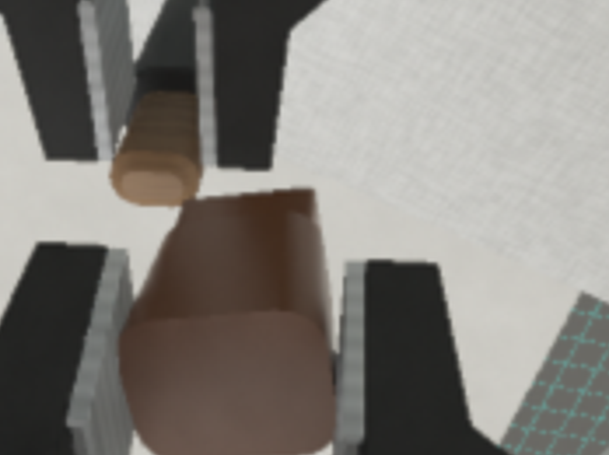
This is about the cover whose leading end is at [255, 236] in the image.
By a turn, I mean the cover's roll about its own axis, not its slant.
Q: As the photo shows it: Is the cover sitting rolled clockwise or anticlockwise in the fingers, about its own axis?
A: Anticlockwise
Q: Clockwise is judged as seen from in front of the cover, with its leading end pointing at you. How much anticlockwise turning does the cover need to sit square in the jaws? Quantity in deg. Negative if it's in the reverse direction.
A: 10.1
